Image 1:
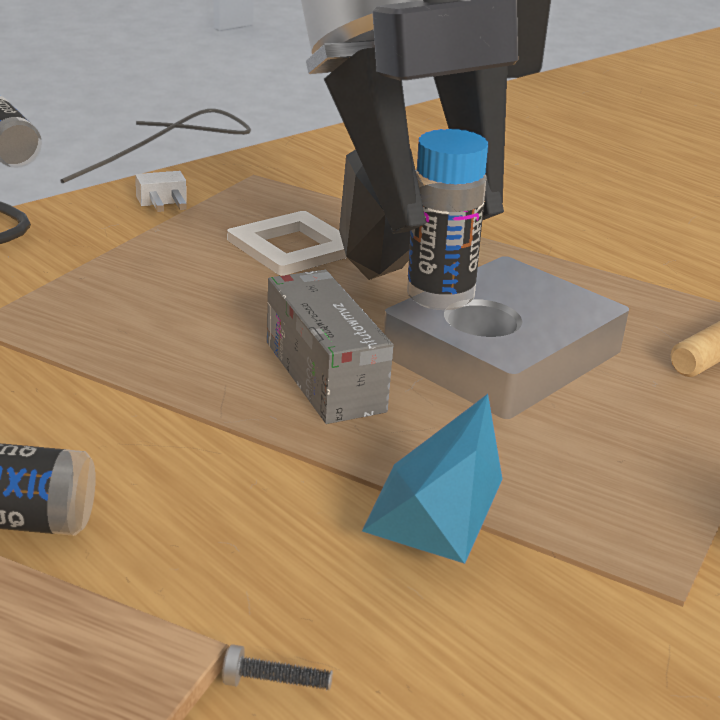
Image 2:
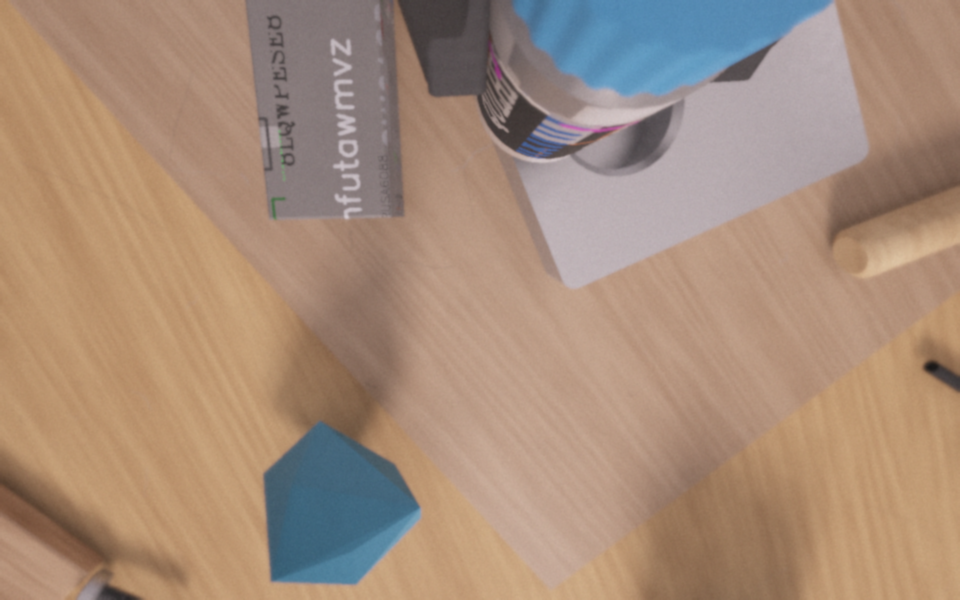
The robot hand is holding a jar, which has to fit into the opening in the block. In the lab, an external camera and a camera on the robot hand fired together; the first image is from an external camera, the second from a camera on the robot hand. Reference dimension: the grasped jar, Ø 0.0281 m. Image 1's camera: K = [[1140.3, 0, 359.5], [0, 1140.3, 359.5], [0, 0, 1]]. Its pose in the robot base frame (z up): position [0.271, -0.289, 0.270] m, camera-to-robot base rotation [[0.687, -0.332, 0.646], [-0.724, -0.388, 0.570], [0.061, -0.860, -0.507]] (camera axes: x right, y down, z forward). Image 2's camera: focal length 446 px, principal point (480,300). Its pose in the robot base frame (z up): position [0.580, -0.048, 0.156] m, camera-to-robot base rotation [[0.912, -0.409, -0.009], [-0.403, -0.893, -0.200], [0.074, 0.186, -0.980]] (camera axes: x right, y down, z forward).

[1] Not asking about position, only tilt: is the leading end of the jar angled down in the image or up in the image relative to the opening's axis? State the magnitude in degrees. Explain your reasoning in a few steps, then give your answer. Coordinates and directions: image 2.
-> Leading end at (540,94)
30 mm back along its center line: (576,42)
If it were straight, that would be at (582,40)
The difference has a component of 2.4 px down in the image
At about 7.43 px/mm, that's 2.4 / 7.43 = 0.3 mm
Its tail end leans asin(0.3 / 30) = 1° that way, so its leading end points up in the image
Answer: 1° up

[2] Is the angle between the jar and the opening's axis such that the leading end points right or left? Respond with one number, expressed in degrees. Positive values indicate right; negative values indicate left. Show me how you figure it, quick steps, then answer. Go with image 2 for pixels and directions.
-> Leading end at (540,94)
30 mm back along its center line: (576,42)
If it were straight, that would be at (582,40)
The difference has a component of 6.7 px left
At about 6.68 px/mm, that's 6.7 / 6.68 = 1.0 mm
Its tail end leans asin(1.0 / 30) = 2° that way, so its leading end points right
Answer: 2

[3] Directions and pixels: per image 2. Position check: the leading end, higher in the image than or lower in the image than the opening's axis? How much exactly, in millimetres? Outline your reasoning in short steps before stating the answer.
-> Leading end at (540,94), opening at (618,106)
Gap along the axis ≈ 14.2 mm
Pushed straight in, it lands at (528,110)
Its miss has a component of 5.5 px down in the image
Scale that way ≈ 4.33 px/mm
Offset = 5.5 / 4.33 = 1.3 mm
Answer: 1.3 mm lower

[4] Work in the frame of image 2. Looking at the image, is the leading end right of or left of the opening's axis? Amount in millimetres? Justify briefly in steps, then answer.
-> Leading end at (540,94), opening at (618,106)
Gap along the axis ≈ 14.2 mm
Pushed straight in, it lands at (528,110)
Its miss has a component of 90.1 px left
Scale that way ≈ 4.0 px/mm
Offset = 90.1 / 4.0 = 22.5 mm
Answer: 22.5 mm left

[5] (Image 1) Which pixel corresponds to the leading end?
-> (440,296)

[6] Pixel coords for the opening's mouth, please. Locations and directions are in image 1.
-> (483,317)

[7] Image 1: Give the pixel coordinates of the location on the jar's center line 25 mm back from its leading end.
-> (445,241)

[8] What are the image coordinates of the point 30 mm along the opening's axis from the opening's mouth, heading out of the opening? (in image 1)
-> (491,254)

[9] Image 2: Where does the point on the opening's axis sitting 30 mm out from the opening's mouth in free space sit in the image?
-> (681,66)

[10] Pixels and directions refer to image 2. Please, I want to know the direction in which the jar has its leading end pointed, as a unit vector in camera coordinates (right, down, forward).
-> [-0.04, -0.20, 0.98]

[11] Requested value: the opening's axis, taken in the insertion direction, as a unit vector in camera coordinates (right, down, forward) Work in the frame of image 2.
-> [-0.07, -0.19, 0.98]

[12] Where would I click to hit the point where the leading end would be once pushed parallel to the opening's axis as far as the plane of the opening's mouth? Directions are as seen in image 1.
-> (437,326)

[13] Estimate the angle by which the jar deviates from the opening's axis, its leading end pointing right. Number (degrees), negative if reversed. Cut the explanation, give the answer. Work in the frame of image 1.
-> 1
